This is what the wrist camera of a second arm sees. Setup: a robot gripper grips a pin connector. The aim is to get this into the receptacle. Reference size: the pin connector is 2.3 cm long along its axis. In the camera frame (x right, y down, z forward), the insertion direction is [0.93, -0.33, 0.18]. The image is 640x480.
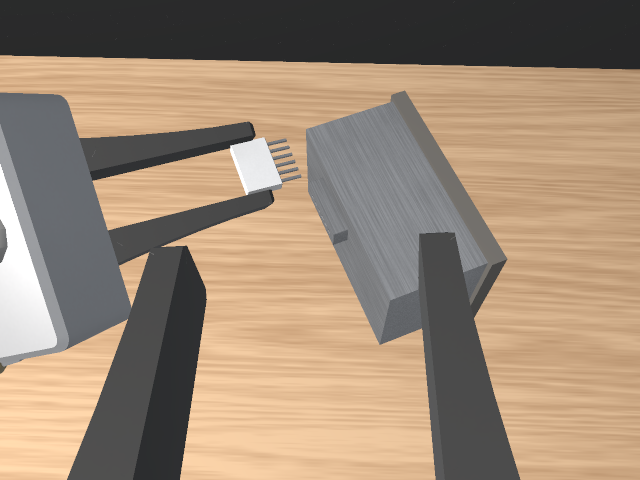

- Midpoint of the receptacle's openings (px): (320, 213)
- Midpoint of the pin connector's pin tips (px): (293, 157)
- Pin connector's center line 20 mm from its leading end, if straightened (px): (246, 173)
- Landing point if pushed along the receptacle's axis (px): (299, 155)

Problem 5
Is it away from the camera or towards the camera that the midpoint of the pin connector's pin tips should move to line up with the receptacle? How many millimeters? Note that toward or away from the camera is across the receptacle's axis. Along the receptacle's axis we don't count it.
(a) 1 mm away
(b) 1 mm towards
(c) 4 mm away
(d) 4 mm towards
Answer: d

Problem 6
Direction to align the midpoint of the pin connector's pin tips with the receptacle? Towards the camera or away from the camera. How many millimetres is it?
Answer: Towards, 4 mm

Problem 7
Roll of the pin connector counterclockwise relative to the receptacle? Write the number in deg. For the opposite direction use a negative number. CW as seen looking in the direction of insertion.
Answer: -8

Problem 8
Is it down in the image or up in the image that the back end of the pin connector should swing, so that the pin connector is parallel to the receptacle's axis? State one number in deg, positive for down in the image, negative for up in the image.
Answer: 4

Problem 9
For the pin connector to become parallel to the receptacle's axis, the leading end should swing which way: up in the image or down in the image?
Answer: Up

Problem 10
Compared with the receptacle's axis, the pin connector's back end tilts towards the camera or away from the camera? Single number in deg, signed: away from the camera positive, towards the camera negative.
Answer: -6

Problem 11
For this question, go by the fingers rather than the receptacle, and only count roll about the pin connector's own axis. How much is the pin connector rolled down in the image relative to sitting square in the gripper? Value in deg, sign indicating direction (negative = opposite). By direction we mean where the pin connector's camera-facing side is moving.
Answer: -20
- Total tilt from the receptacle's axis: 7°
